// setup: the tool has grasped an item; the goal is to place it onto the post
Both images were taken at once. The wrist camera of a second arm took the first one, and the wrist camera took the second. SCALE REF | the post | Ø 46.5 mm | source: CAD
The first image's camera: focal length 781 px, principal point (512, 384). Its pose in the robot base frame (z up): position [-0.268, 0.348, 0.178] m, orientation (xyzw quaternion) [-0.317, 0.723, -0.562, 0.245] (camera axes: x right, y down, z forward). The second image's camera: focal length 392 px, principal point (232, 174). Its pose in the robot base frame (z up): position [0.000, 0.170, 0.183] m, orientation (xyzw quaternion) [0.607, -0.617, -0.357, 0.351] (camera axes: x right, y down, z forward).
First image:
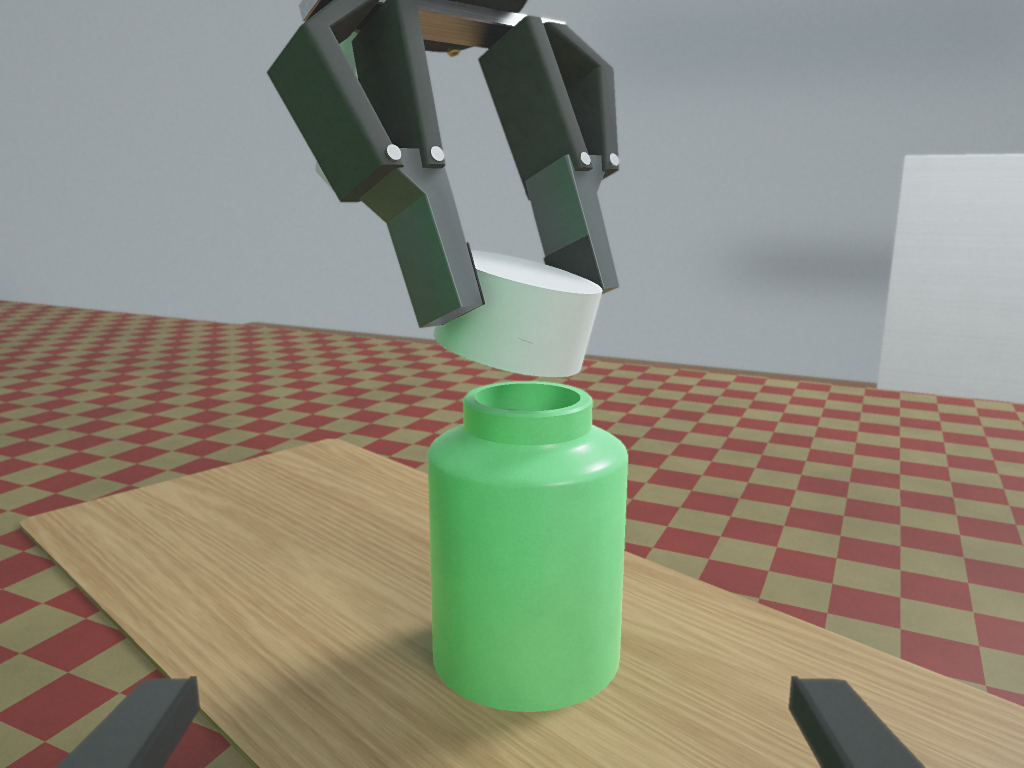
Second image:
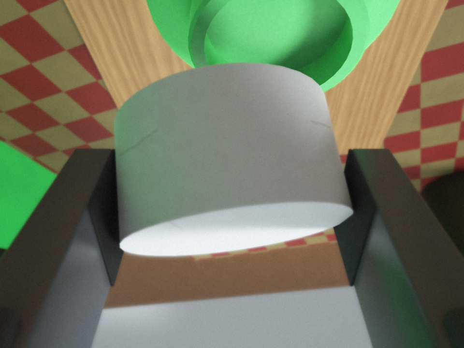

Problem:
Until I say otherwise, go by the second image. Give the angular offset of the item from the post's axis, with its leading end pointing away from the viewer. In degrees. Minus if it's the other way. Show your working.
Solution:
If it were straight, the item would be seen about 53° from end-on
It's seen about 64° from end-on
Its back end leans 64 - 53 = 11° away from the viewer, so its leading end points toward the viewer
=> -11
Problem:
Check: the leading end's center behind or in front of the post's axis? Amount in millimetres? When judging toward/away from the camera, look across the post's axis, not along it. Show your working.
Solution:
The second image: leading end at (221, 123), post at (277, 50)
The first image: leading end at (507, 350), post at (527, 396)
Let g be the gap along the axis, d the offset away from the second image's camera, and s the offset to the right in the second image
s ≈ -14.7 mm
In the second image it looks 15.6 mm out along the axis: 0.68 g + 0.73 d + 0.07 s = 15.6
In the first image it looks 15.5 mm out along the axis: 0.96 g - 0.18 d + 0.19 s = 15.5
Solving: g = 19.9 mm, d = 4.3 mm
=> behind, 4.3 mm
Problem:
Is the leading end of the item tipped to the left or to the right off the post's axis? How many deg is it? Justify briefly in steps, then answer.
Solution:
Leading end at (221, 123)
20 mm back along its center line: (232, 201)
If it were straight, that would be at (220, 196)
The difference has a component of 11.3 px to the right
At about 4.41 px/mm, that's 11.3 / 4.41 = 2.6 mm
Its back end leans asin(2.6 / 20) = 7° that way, so its leading end points to the left
=> left, 7°
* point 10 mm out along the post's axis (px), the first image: (527, 369)
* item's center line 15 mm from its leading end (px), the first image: (517, 307)
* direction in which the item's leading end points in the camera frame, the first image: [-0.23, 0.93, 0.29]
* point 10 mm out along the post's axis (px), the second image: (279, 79)
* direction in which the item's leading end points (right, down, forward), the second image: [-0.14, -0.94, 0.32]
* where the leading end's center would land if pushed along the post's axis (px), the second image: (222, 65)
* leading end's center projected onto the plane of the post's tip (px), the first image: (507, 406)
